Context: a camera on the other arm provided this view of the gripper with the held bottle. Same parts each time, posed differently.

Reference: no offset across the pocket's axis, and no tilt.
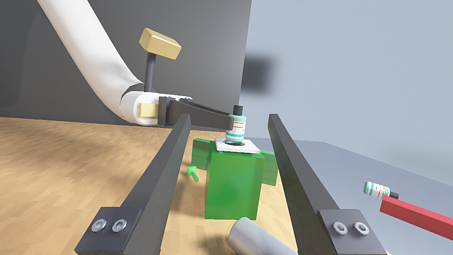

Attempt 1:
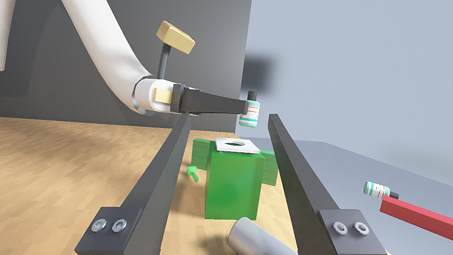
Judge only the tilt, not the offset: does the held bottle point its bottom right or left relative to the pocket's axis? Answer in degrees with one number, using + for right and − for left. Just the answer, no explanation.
-2
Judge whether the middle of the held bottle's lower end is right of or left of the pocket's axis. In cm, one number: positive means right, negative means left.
1.44
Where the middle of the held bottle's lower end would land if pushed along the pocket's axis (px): (245, 142)
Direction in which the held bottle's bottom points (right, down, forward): [-0.15, 0.99, 0.07]
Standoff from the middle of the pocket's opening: 2.20 cm

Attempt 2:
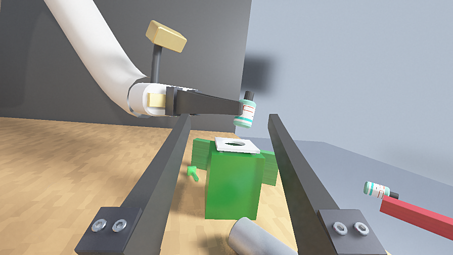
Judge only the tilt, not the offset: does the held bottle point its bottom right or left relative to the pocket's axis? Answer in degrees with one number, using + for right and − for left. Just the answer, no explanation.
-6
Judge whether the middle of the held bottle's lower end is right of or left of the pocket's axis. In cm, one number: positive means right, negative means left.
0.71
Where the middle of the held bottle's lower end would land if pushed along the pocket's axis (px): (239, 143)
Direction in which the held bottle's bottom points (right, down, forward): [-0.24, 0.97, -0.05]
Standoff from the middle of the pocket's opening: 2.19 cm

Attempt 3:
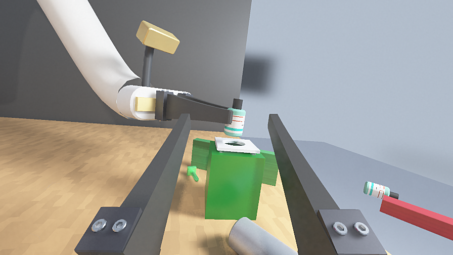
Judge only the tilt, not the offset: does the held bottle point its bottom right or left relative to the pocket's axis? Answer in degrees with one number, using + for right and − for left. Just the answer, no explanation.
-2
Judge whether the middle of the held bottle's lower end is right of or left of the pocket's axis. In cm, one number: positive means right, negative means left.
-0.27
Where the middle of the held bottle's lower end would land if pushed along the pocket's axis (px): (231, 143)
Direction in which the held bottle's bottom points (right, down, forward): [-0.15, 0.97, 0.17]
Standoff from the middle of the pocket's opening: 1.07 cm

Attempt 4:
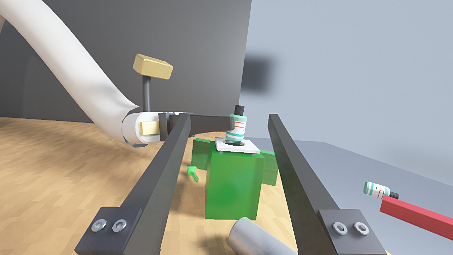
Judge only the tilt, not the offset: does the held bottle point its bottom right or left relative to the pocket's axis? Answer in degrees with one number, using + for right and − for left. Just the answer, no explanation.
-3
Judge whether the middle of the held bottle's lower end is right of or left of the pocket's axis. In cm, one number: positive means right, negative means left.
-0.02
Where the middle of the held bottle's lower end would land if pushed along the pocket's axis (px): (233, 142)
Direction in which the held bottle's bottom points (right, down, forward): [-0.16, 0.97, 0.16]
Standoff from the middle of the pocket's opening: 0.29 cm

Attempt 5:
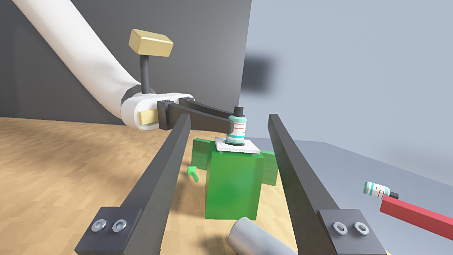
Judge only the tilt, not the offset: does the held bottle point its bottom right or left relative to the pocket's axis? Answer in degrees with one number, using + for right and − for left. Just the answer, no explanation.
0
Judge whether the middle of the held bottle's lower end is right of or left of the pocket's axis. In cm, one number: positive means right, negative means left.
0.08
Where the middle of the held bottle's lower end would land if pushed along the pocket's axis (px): (234, 142)
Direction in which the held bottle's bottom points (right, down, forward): [-0.12, 0.98, 0.15]
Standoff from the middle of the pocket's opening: 0.13 cm
